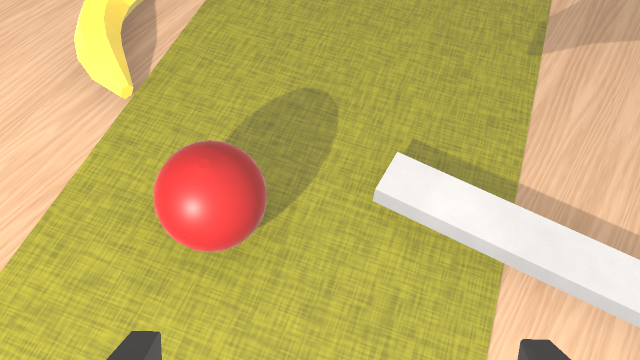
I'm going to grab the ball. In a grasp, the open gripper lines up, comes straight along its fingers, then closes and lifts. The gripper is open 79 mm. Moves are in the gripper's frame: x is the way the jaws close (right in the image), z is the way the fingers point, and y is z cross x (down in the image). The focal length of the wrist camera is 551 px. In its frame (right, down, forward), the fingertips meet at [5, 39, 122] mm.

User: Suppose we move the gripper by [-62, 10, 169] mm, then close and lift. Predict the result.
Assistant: It's held firmly, and lifts cleanly.

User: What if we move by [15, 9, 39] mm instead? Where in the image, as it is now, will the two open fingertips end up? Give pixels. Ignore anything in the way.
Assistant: [247, 304] and [512, 310]

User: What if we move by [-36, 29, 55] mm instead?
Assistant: [97, 333] and [338, 338]

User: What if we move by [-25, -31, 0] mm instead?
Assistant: [31, 215] and [419, 226]
